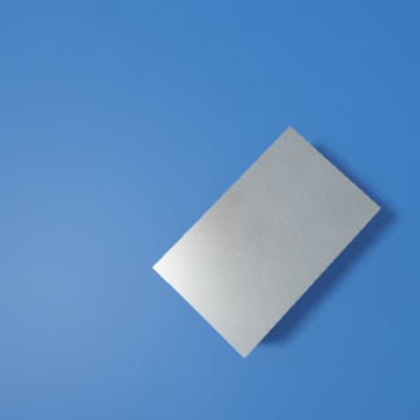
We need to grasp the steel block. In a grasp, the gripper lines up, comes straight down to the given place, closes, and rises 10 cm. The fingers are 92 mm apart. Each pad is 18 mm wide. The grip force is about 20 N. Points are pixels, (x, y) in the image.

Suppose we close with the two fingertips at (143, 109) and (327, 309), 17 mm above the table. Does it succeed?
Yes
